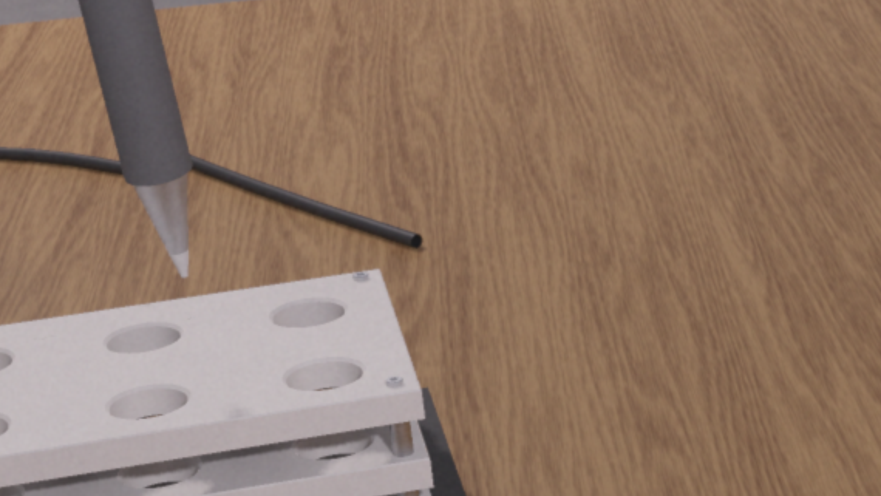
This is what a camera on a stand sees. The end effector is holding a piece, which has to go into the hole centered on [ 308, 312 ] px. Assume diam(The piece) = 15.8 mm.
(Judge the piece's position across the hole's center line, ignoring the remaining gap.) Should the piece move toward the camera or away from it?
away
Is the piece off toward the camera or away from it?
toward
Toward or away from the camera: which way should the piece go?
Away from the camera
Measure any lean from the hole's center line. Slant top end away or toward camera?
away
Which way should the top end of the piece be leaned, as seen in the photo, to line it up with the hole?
Right
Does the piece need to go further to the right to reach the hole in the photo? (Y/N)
Y
